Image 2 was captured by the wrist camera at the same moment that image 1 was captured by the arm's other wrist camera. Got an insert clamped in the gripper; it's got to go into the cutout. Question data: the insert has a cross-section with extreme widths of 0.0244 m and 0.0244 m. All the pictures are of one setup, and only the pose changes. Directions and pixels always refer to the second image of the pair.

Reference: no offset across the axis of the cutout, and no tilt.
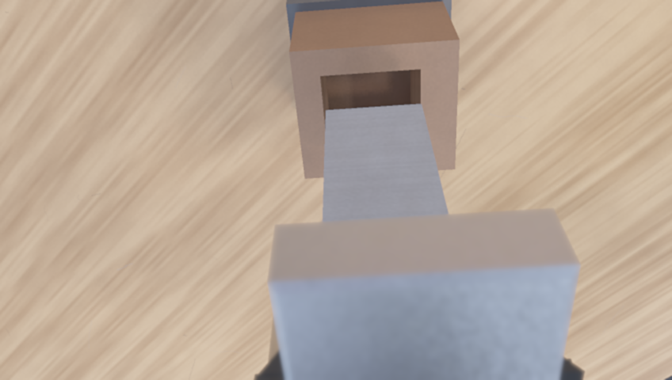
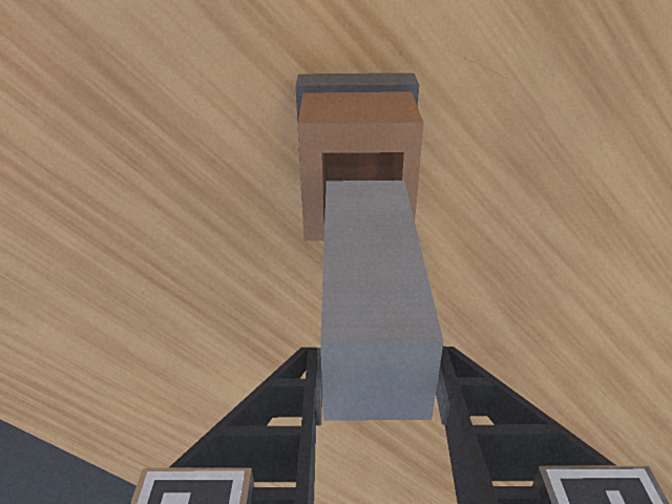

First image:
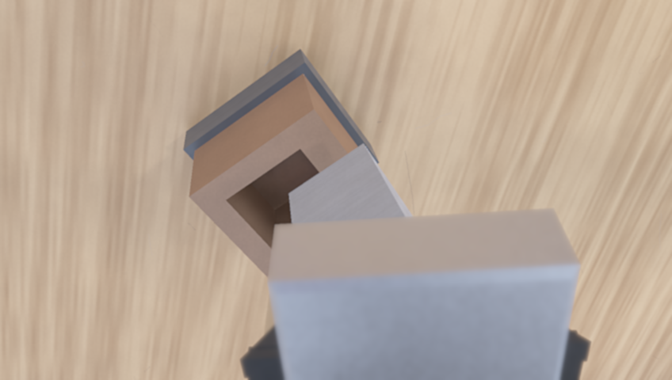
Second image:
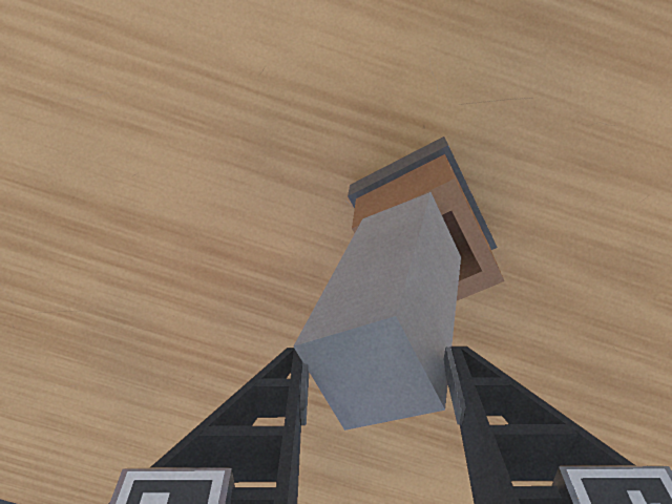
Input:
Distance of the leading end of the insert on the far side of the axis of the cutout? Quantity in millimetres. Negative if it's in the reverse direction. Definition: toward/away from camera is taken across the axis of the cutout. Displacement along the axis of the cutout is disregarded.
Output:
-18.1
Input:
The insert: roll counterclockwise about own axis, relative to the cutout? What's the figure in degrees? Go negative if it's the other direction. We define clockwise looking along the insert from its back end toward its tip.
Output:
-2

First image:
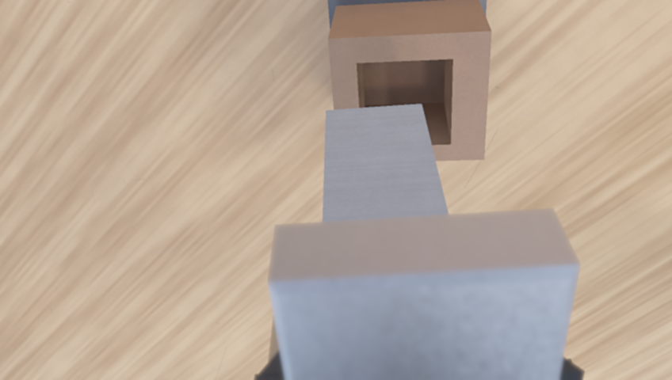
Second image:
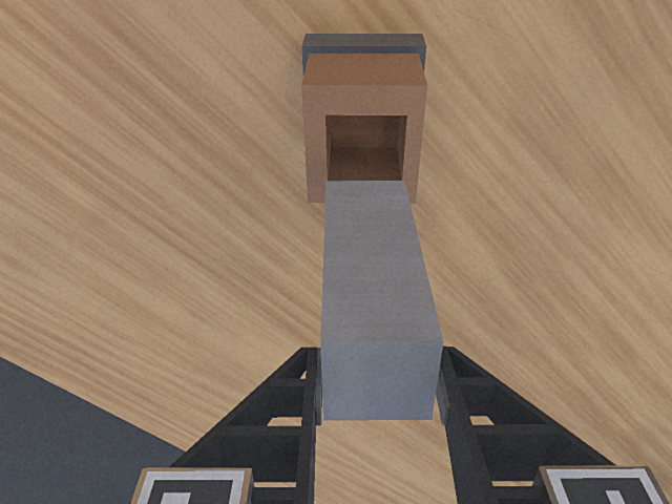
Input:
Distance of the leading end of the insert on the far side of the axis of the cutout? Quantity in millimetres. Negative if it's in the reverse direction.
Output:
+8.3
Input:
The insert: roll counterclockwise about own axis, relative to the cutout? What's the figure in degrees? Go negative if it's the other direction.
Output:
0

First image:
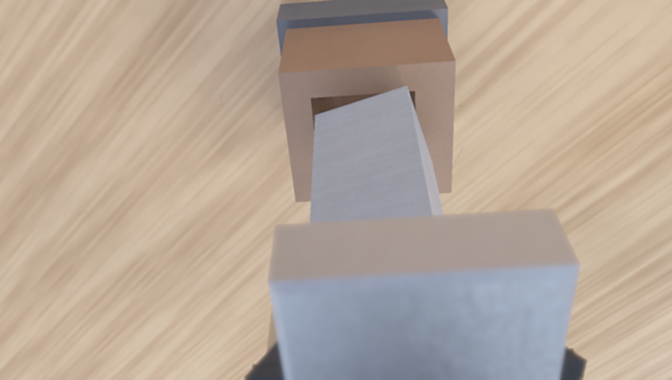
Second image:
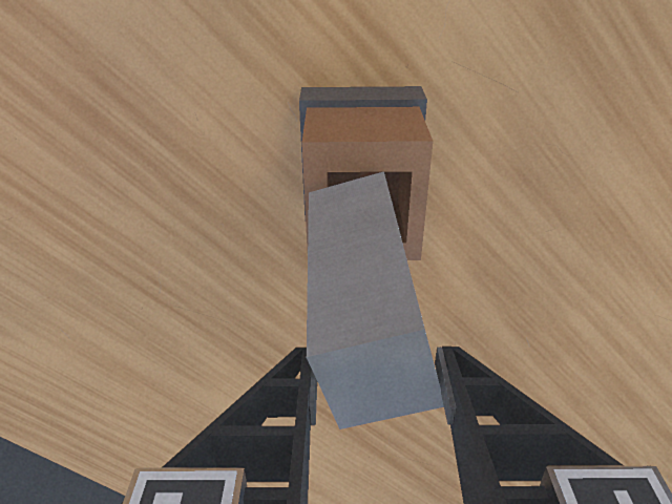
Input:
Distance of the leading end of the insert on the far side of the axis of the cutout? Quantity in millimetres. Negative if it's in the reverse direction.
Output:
-2.9
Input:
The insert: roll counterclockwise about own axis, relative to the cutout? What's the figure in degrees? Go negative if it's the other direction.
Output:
+16

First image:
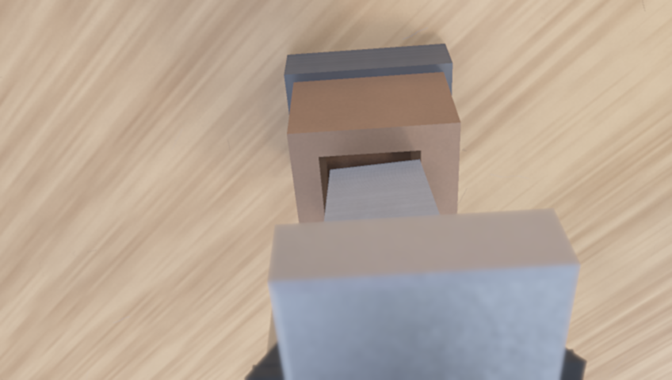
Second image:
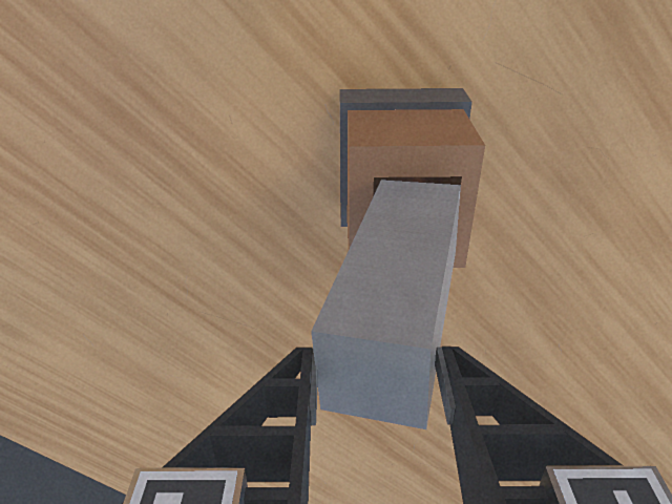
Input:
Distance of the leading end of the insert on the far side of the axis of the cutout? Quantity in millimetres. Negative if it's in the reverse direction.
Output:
-1.6
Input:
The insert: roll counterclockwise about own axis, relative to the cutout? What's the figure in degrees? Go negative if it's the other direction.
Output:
+3

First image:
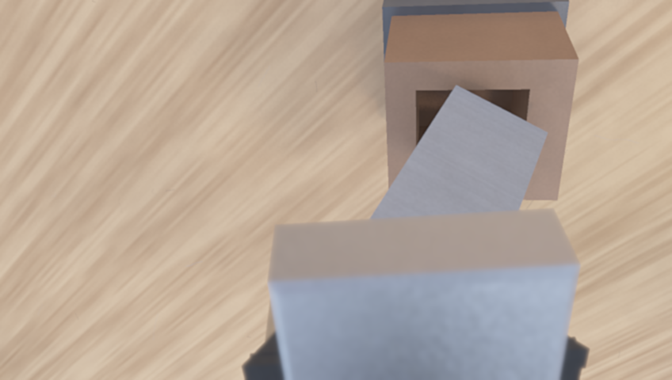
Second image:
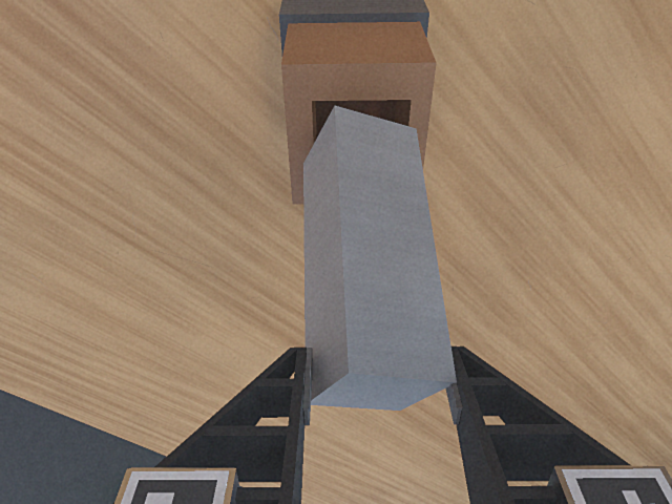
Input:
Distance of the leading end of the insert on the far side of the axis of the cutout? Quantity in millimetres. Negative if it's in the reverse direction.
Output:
-2.4
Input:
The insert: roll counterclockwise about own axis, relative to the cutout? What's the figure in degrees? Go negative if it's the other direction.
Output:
-23
